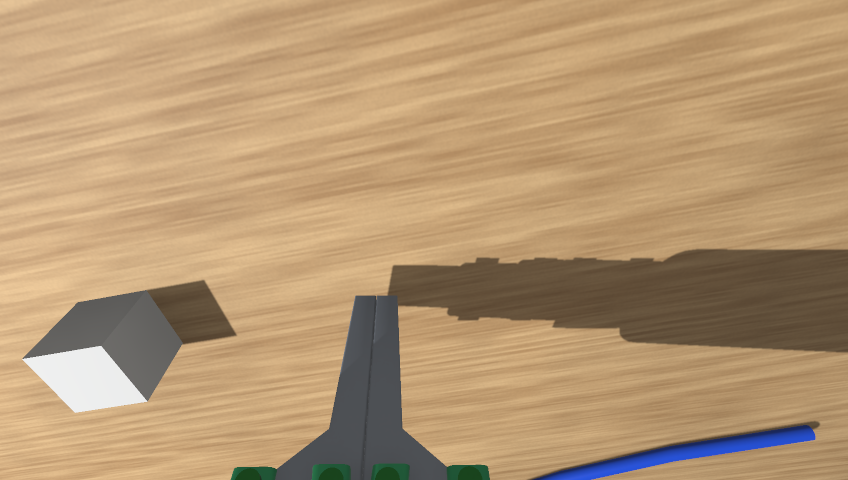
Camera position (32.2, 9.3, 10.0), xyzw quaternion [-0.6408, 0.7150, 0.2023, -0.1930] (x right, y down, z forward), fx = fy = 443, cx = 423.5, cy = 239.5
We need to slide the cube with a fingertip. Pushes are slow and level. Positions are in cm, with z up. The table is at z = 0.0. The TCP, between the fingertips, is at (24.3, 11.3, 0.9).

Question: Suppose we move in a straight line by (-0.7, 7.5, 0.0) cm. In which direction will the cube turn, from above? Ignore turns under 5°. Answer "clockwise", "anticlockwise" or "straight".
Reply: clockwise
